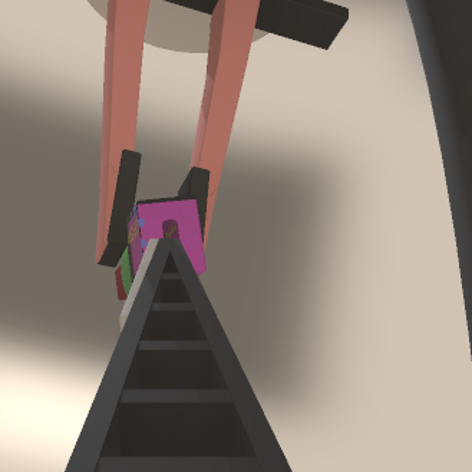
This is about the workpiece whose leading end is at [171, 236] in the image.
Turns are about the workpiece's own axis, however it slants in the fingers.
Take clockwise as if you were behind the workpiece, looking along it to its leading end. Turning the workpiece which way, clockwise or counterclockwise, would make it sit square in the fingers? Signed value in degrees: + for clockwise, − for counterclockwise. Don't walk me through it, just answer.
-18
